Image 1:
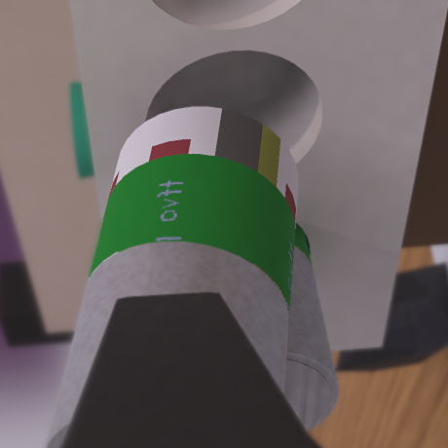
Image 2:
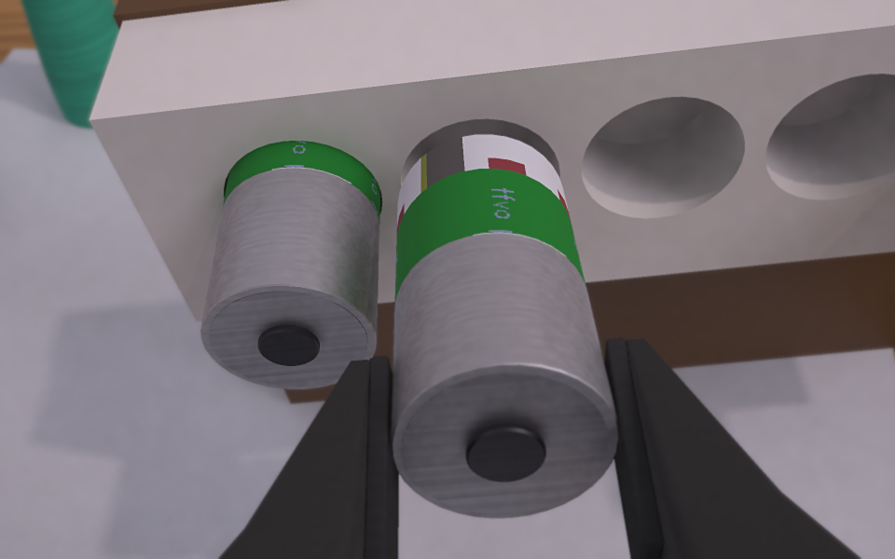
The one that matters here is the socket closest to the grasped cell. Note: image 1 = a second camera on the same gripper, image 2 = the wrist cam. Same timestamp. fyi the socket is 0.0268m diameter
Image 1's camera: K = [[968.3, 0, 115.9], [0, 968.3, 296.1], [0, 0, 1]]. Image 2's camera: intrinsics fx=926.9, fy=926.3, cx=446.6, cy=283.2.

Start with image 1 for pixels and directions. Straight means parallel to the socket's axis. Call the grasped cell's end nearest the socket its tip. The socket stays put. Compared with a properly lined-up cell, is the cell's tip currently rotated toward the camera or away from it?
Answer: The tip is rotated 3° away from the camera.
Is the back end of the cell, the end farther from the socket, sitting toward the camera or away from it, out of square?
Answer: Toward the camera
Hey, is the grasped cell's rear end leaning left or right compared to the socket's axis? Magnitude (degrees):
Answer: Left, 11°
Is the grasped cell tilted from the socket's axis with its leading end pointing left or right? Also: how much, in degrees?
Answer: Right, 11°
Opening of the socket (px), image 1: (233, 125)
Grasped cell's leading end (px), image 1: (206, 178)
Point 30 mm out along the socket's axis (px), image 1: (258, 272)
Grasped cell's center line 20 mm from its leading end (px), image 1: (190, 280)
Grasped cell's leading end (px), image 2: (480, 206)
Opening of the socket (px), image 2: (480, 181)
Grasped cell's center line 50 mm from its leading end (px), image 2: (505, 448)
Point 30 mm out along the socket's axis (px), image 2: (491, 321)
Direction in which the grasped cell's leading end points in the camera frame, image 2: [-0.03, -0.61, 0.79]
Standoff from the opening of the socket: 11 mm
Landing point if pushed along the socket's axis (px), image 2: (477, 159)
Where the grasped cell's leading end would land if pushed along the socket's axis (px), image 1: (199, 128)
